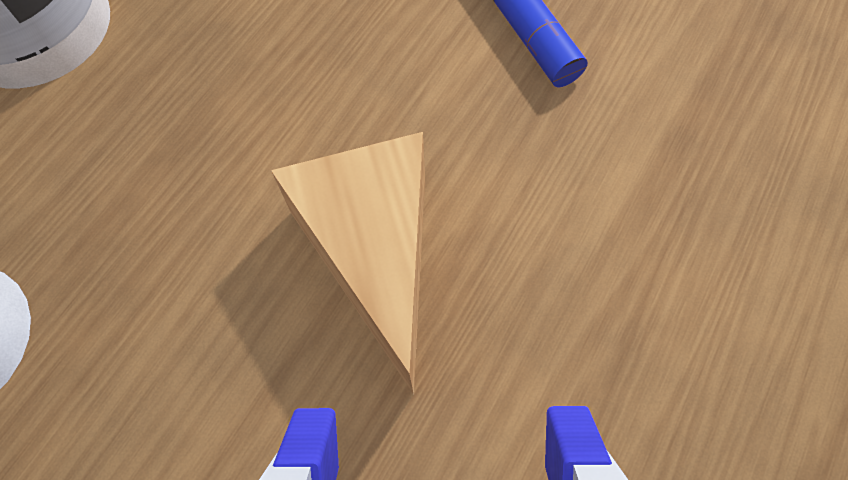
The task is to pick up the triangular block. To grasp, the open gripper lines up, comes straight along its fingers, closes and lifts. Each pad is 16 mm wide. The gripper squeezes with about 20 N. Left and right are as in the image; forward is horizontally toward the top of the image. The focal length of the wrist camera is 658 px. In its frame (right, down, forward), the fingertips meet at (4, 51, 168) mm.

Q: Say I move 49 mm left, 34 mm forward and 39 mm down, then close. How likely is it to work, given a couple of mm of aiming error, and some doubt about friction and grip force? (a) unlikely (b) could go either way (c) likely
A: a

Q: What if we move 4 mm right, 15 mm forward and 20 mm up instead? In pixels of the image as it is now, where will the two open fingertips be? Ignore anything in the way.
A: (343, 361) and (568, 358)

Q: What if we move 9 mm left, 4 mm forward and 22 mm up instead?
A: (286, 408) and (520, 406)

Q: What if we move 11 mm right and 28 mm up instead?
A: (368, 422) and (615, 420)

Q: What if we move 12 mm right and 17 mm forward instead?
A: (384, 371) and (585, 369)

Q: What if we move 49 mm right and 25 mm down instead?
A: (520, 451) and (705, 449)

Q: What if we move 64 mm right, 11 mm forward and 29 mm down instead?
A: (565, 414) and (743, 413)
